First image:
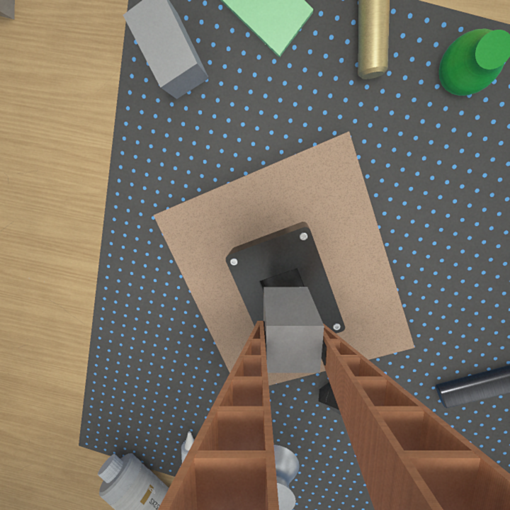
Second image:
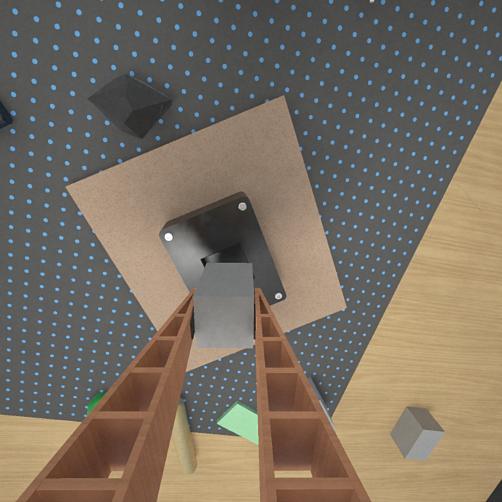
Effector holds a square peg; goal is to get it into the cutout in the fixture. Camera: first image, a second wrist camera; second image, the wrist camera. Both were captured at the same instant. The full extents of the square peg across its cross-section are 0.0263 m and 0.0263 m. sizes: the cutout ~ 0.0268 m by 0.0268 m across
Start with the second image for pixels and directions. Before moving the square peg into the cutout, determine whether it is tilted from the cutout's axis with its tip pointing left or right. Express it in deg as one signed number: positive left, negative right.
-6
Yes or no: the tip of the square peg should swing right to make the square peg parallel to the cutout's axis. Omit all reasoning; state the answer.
no
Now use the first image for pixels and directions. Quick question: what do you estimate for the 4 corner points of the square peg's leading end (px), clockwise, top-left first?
(263, 287), (307, 287), (305, 325), (263, 325)
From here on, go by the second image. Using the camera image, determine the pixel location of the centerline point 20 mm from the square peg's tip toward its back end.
(227, 299)
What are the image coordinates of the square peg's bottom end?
(229, 283)
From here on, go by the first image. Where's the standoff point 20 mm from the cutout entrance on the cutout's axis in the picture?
(284, 305)
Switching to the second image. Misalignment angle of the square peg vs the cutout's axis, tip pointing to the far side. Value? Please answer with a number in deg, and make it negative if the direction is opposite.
+3
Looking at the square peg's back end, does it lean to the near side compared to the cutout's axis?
yes
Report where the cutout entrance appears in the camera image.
(228, 269)
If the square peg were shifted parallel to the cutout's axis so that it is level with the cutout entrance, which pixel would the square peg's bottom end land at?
(228, 269)
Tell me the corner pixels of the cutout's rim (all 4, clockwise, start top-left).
(201, 259), (239, 244), (254, 278), (217, 292)
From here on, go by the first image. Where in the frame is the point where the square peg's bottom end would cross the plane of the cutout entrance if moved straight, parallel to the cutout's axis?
(284, 292)
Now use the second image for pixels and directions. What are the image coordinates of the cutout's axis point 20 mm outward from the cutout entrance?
(229, 282)
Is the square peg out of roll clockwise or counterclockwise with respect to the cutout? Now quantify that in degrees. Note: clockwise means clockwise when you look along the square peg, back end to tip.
22° clockwise
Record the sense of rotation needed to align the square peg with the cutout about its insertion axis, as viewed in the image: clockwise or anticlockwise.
anticlockwise
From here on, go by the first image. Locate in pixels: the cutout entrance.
(284, 292)
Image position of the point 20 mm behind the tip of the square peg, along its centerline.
(288, 324)
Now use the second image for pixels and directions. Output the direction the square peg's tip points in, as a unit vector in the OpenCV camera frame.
[-0.01, -0.30, 0.95]
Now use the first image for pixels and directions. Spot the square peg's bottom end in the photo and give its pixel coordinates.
(284, 306)
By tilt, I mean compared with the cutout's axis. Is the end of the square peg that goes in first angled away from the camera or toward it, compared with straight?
toward
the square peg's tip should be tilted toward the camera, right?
no
